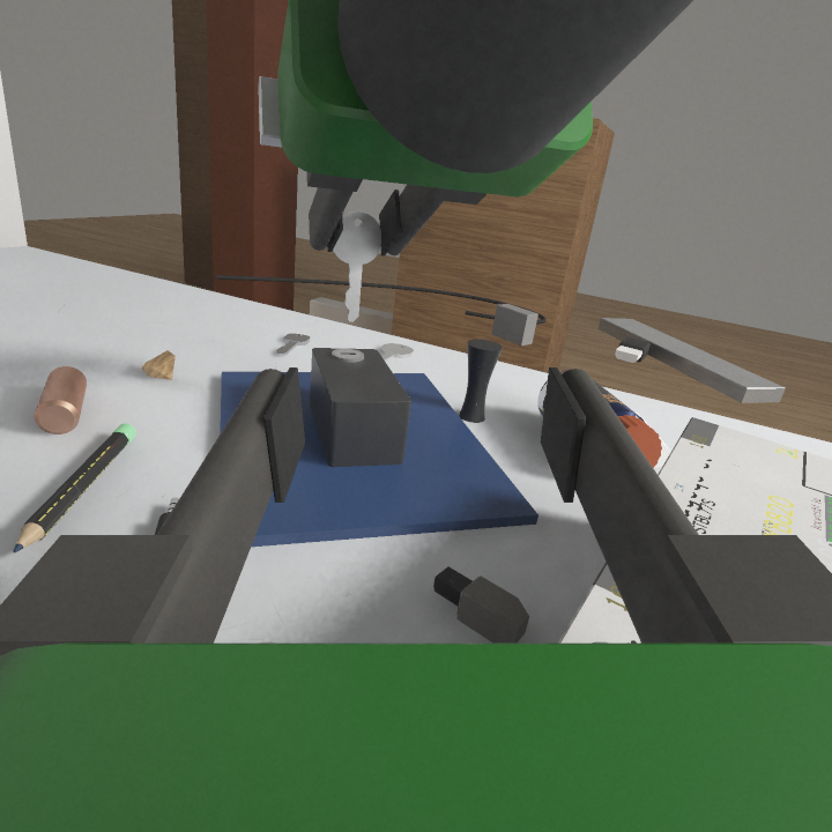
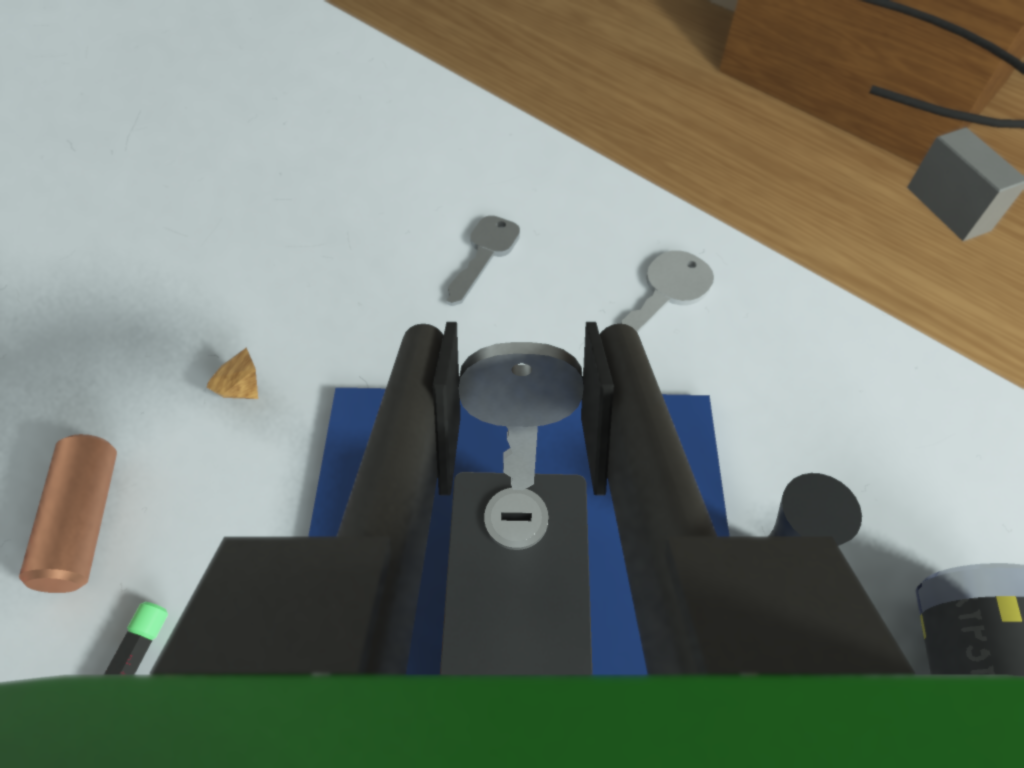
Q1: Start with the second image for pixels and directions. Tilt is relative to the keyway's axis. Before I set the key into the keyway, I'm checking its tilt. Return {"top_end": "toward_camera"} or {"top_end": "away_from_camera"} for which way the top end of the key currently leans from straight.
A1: {"top_end": "away_from_camera"}
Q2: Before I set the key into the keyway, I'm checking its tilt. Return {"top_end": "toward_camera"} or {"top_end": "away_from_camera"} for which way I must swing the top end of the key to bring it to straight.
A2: {"top_end": "toward_camera"}
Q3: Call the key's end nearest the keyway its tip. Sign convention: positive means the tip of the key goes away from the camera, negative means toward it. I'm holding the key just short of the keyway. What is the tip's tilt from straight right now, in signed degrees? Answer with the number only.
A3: -4
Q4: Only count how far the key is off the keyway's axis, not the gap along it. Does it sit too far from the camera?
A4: Yes.
